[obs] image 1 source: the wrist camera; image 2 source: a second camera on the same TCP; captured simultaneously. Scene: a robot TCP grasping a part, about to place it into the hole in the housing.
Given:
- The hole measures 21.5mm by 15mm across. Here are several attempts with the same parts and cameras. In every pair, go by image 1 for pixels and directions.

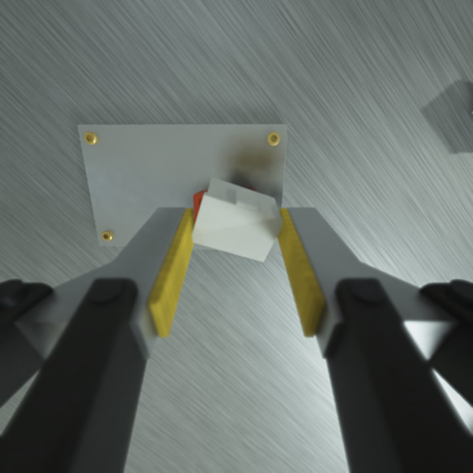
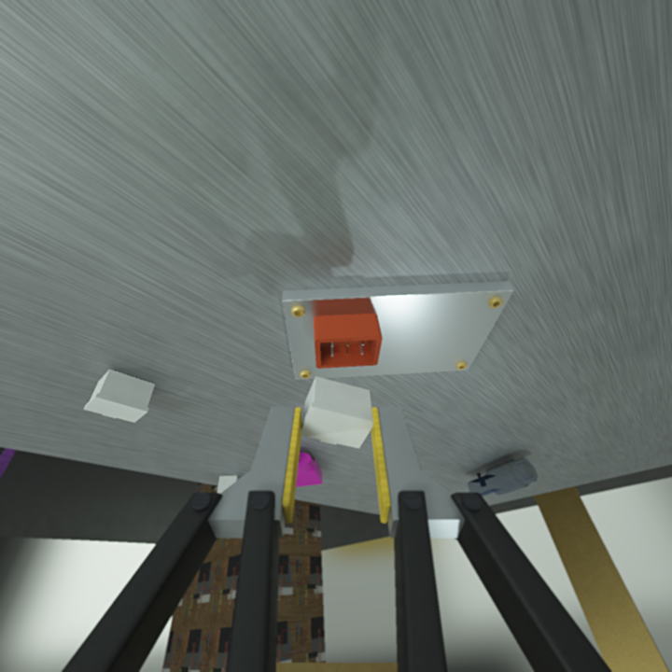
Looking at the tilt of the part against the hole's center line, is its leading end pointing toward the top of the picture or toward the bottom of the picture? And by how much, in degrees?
Up, 16°
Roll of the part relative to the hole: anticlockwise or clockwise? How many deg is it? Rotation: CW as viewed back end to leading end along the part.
Clockwise, 19°
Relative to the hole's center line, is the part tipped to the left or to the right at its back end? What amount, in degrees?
Right, 4°
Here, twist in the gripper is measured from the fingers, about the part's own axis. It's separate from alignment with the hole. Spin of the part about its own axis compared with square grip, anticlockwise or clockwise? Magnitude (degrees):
Clockwise, 19°
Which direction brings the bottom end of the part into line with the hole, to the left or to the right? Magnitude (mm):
Left, 5.6 mm
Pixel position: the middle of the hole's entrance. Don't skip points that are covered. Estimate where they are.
[225, 217]

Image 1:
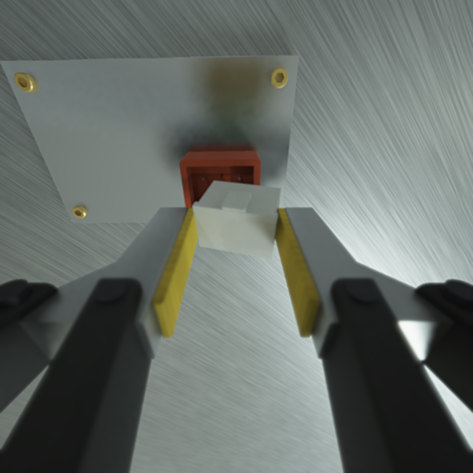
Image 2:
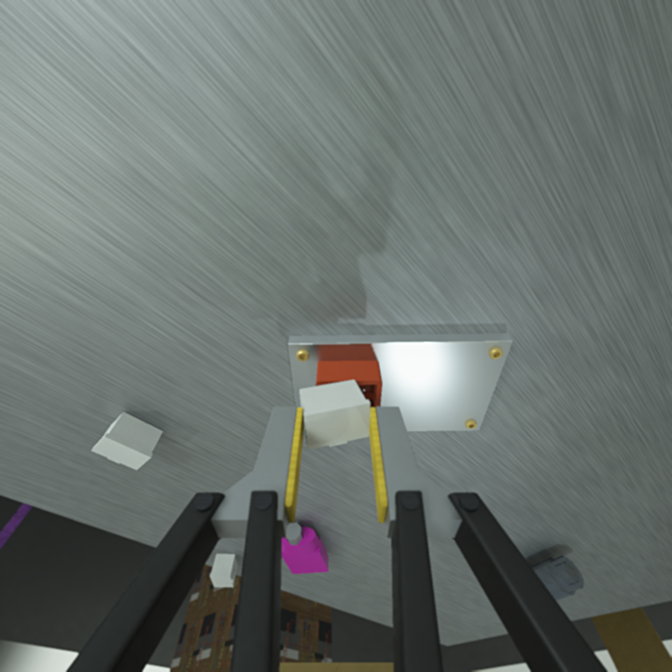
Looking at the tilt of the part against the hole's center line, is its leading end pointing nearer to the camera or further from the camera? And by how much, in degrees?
Nearer, 10°
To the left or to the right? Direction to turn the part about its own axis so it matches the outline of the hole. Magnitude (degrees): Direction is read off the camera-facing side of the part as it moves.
Left, 1°
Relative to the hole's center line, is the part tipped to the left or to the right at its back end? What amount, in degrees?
Left, 15°
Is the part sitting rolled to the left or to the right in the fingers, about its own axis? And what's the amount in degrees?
Left, 1°
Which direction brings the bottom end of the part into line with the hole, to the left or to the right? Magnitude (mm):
Left, 8.5 mm
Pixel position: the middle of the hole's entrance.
[221, 189]

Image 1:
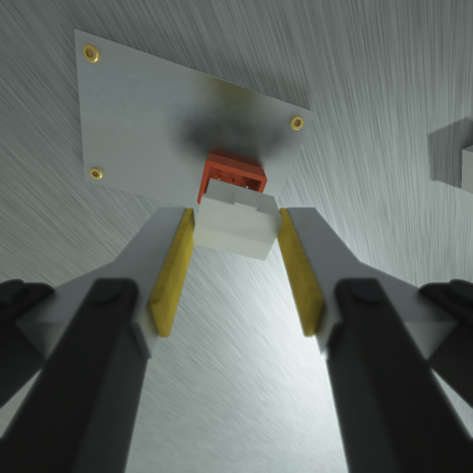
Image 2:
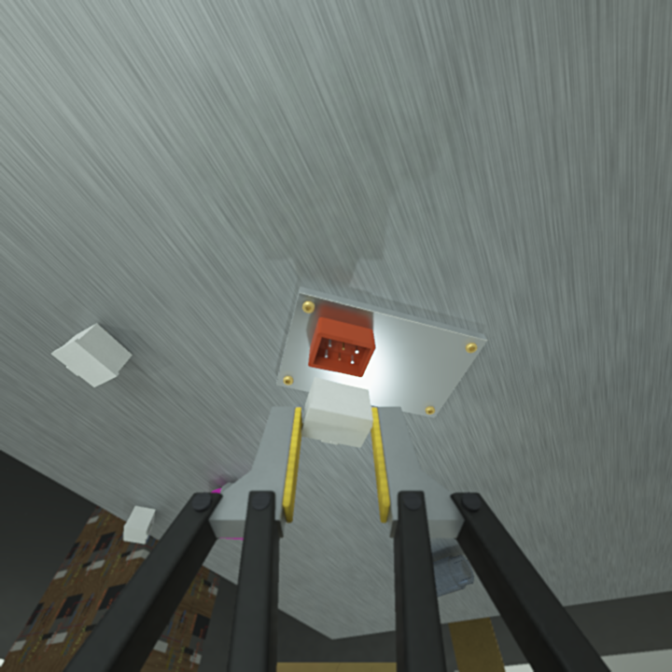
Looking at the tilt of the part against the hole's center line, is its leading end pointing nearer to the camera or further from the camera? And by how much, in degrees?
0°
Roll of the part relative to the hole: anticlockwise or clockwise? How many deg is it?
0°
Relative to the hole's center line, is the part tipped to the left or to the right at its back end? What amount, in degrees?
0°
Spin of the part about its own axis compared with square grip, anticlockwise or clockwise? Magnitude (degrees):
Clockwise, 17°
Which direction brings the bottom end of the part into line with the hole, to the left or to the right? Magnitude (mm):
Left, 2.0 mm
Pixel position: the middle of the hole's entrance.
[231, 191]

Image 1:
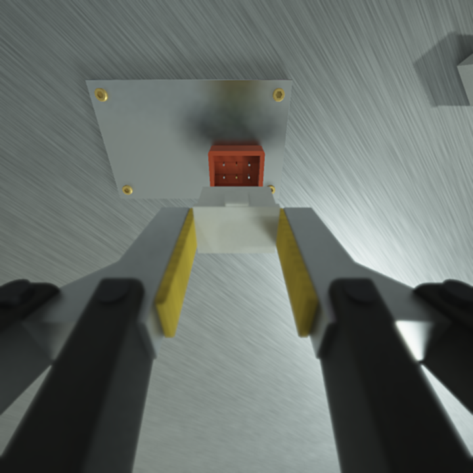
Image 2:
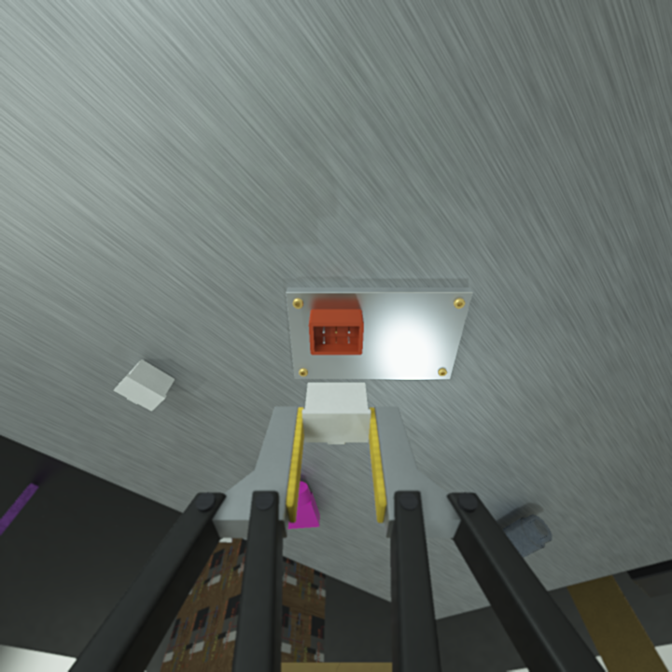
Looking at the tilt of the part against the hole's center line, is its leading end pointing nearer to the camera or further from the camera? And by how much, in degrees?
0°
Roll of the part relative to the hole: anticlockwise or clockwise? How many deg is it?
0°
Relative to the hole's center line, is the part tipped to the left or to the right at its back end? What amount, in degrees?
0°
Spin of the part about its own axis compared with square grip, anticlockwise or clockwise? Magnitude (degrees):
0°
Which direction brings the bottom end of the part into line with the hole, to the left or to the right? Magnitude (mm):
0.0 mm
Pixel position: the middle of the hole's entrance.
[236, 172]

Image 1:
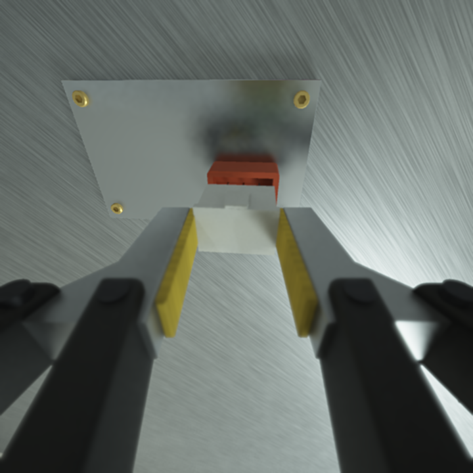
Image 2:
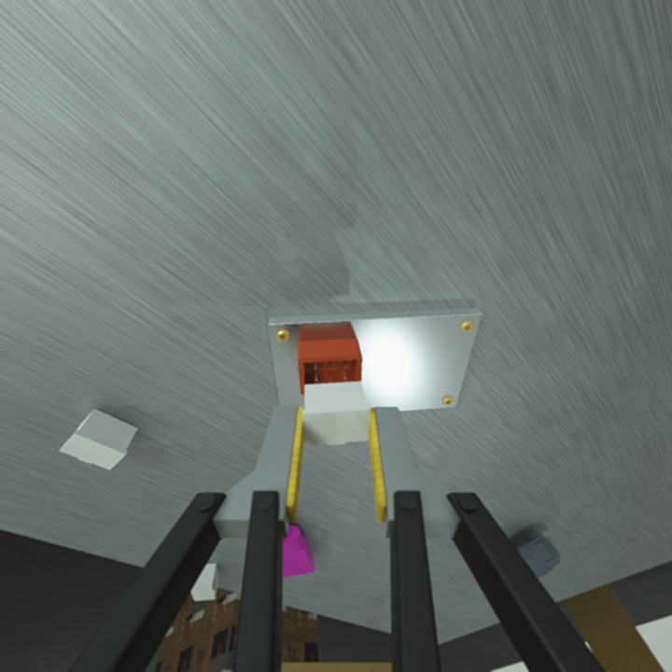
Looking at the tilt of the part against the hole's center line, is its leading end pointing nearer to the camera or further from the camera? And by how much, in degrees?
Nearer, 3°
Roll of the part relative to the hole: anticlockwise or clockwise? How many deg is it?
0°
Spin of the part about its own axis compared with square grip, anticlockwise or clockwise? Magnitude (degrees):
0°
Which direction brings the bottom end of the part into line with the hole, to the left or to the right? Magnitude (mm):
Right, 0.3 mm
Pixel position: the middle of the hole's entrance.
[242, 197]
